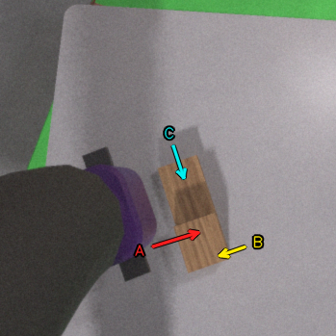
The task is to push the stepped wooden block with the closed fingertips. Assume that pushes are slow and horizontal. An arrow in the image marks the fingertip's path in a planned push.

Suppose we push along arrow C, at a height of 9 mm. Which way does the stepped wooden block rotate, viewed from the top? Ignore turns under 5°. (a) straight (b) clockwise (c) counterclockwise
a

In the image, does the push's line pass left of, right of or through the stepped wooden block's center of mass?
Through it

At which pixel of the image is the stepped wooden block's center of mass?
(196, 219)

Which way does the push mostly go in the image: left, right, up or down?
down

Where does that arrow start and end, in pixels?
From (173, 146) to (183, 177)
